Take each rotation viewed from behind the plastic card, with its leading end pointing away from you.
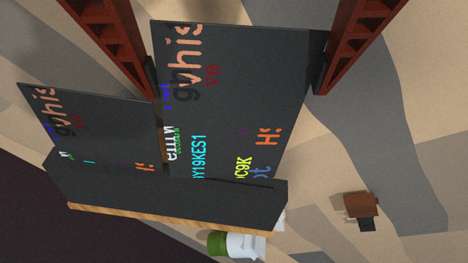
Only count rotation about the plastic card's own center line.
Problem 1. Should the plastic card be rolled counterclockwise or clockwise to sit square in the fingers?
Clockwise

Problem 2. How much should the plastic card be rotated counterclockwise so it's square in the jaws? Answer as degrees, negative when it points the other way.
-3
